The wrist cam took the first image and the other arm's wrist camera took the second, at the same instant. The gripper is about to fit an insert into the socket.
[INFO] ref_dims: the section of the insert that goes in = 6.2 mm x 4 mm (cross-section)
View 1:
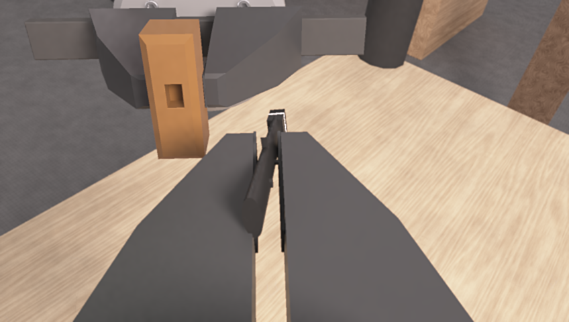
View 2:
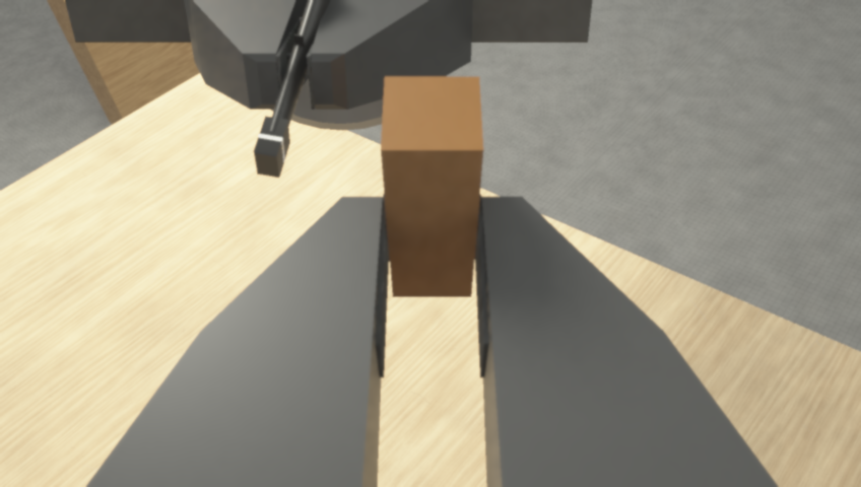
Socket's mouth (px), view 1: x=174, y=96
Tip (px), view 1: x=278, y=119
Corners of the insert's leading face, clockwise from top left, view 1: x=270, y=109, x=285, y=108, x=287, y=129, x=273, y=130
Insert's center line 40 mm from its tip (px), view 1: x=258, y=197
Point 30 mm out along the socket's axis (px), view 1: x=152, y=154
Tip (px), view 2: x=266, y=165
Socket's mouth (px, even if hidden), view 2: x=428, y=144
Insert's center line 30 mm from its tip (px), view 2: x=306, y=40
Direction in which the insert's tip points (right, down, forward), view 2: [-0.13, 0.84, -0.53]
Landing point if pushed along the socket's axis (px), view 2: x=265, y=172
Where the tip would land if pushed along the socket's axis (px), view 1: x=278, y=117

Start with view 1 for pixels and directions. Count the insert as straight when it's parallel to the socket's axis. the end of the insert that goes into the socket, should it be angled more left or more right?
left

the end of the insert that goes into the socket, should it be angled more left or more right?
left

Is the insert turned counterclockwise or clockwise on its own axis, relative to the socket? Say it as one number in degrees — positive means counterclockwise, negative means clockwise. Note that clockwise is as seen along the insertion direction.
6

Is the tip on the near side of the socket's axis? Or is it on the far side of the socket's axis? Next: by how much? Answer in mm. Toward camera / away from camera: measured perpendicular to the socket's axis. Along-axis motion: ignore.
Far side, 1.4 mm

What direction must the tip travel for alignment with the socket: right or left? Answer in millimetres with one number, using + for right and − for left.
-27.8

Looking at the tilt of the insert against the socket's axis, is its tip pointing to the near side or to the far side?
Far side

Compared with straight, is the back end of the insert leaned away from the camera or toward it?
Toward the camera

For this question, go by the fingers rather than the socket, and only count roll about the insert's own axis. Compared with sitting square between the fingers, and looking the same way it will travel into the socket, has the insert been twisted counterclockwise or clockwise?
counterclockwise

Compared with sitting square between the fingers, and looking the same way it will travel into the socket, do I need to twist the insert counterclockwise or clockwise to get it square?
clockwise
